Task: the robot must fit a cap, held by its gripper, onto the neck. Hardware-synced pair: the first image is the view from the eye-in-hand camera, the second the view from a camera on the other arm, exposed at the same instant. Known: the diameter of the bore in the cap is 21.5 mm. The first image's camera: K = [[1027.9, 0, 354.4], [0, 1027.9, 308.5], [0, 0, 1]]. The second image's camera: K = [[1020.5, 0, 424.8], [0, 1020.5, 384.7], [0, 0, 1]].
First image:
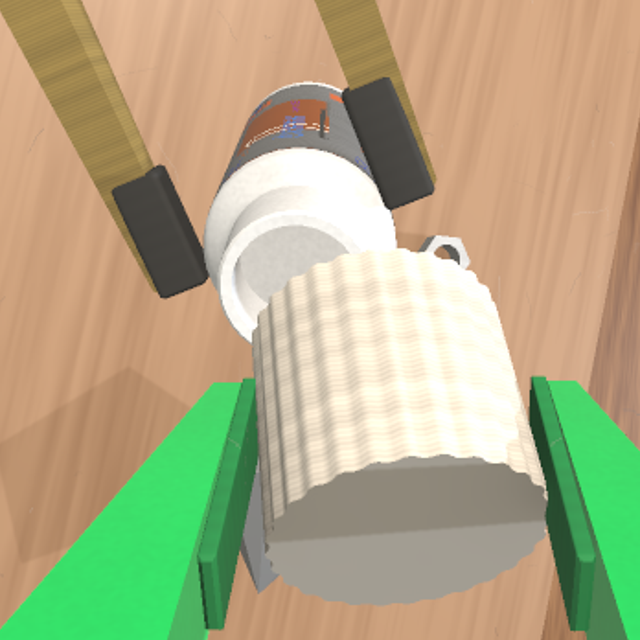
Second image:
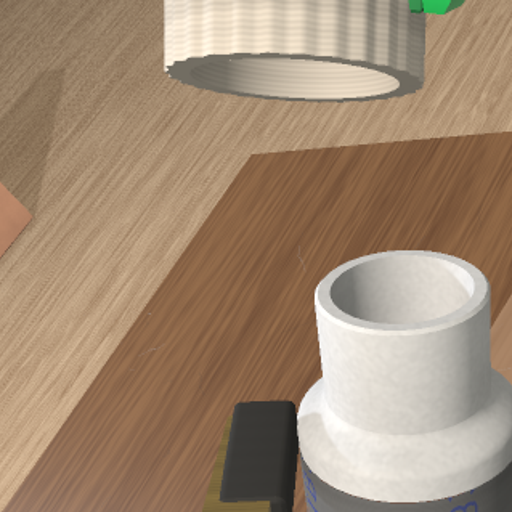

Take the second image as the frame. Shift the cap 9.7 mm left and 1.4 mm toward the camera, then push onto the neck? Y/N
No. That move goes the wrong way. Tilt the cap's back end 6 degrees left and 27 degrees toward the camera, pivoting on its leading end. Move the cap 9.7 mm right and 1.4 mm toward the camera. Then push it straight on.
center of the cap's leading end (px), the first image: [375, 336]
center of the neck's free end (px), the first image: [295, 287]
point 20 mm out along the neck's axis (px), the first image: [290, 346]
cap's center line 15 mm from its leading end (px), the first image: [394, 452]
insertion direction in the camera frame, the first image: [-0.02, -0.35, 0.94]
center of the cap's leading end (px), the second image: [296, 80]
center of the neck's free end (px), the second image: [402, 287]
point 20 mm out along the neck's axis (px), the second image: [392, 119]
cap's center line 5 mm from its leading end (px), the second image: [297, 30]
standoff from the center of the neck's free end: 24.4 mm
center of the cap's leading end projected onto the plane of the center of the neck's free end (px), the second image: [318, 288]
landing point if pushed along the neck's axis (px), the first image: [367, 266]
